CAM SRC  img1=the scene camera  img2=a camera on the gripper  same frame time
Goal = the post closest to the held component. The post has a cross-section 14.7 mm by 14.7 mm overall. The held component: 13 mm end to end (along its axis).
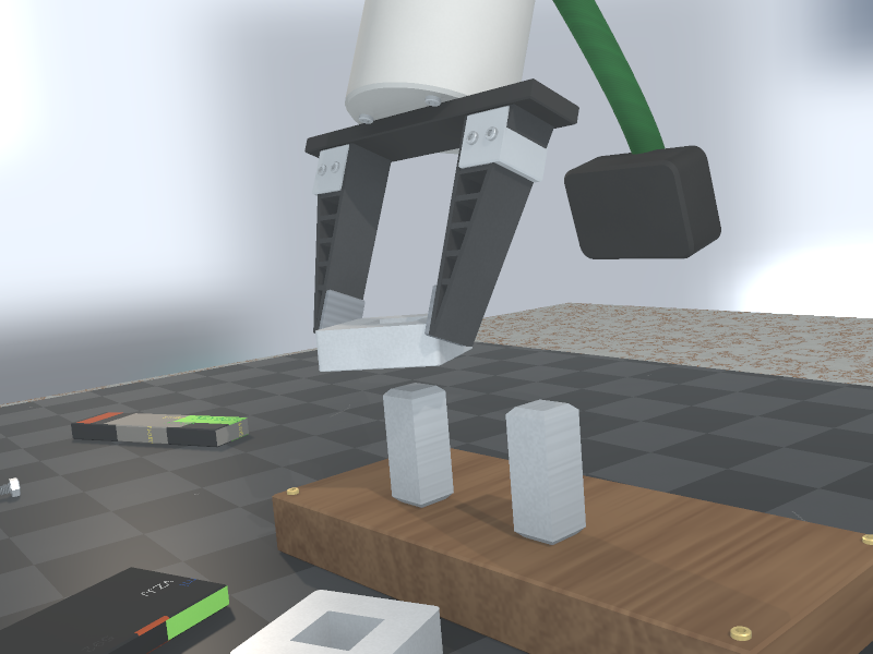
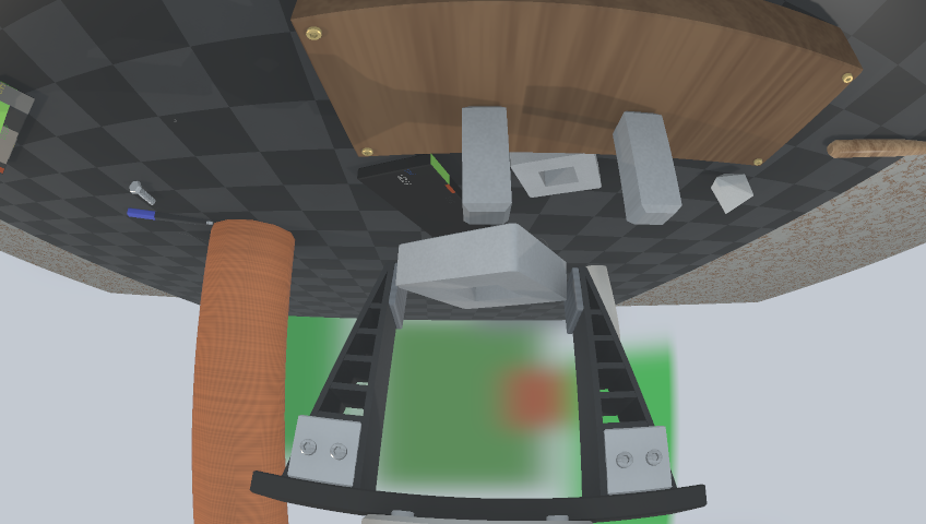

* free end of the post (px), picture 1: [413, 387]
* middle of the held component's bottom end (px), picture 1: [399, 359]
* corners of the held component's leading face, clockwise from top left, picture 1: [317, 372], [364, 354], [474, 347], [440, 365]
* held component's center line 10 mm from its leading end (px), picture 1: [396, 329]
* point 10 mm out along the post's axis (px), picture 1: [411, 357]
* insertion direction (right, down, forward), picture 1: [0.08, 0.99, 0.13]
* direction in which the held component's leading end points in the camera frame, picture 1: [0.09, 0.99, 0.09]
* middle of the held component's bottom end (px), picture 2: [486, 253]
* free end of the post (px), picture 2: [486, 218]
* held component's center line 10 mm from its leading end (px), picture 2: [485, 284]
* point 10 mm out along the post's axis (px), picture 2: [487, 248]
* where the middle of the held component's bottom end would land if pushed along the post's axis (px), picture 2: [485, 223]
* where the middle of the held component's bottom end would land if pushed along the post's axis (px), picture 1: [401, 389]
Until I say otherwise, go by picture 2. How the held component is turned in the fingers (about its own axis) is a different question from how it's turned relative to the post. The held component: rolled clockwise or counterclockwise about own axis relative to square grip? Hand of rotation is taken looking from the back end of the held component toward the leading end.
counterclockwise
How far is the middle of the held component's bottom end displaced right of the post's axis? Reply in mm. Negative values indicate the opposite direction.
-0.3
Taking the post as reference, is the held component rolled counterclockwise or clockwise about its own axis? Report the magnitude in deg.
counterclockwise, 31 deg
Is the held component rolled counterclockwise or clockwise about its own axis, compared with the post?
counterclockwise
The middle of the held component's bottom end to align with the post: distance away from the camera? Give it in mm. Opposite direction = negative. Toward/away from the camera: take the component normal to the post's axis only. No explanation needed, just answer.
-4.9
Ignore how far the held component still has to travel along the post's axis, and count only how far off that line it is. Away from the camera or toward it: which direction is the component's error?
Away from the camera.
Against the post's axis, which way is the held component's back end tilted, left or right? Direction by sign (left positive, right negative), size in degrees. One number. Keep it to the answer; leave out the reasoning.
2
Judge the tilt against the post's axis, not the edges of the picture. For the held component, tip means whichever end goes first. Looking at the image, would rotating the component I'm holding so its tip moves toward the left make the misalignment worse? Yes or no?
No
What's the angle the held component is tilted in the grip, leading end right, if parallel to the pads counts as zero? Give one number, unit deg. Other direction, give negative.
0
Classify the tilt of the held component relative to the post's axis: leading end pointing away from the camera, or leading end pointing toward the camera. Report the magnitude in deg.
away, 1 deg
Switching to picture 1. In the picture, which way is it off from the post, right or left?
left
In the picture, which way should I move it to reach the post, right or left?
right
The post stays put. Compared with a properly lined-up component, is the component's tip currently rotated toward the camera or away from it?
The tip is rotated 3° toward the camera.
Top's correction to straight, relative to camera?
3° toward the camera.
